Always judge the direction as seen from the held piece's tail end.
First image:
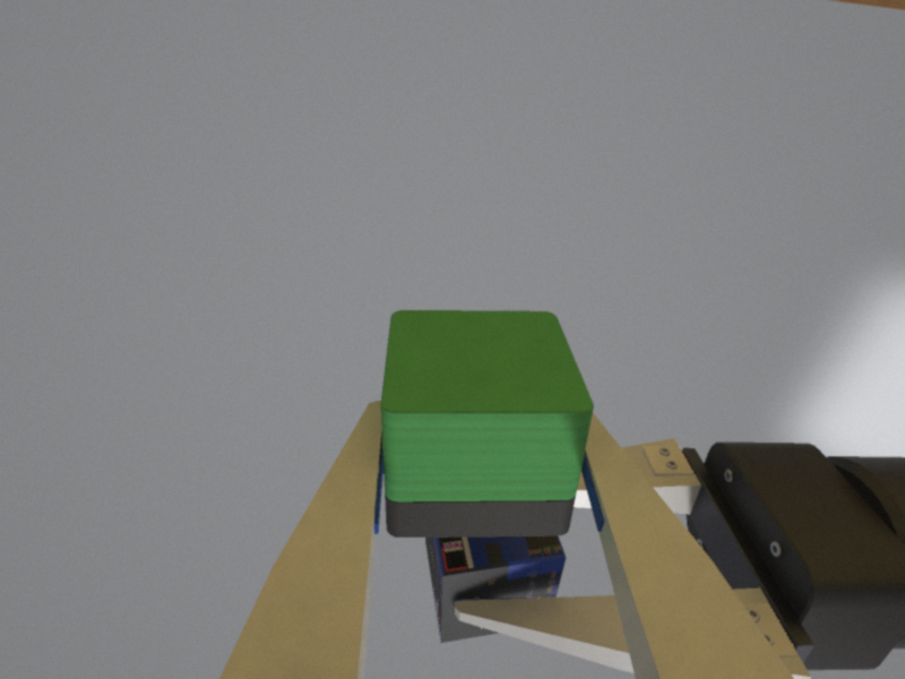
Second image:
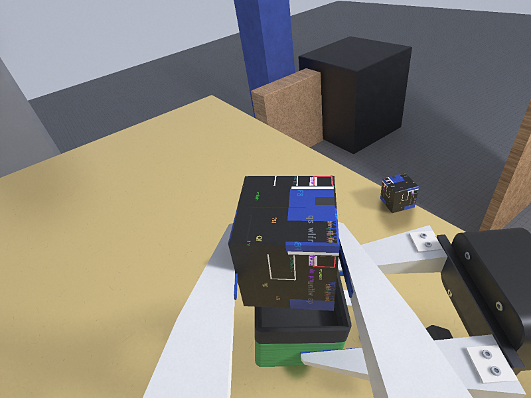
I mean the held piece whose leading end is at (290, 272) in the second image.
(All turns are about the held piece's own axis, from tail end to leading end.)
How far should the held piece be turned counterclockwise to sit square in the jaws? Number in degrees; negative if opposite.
8
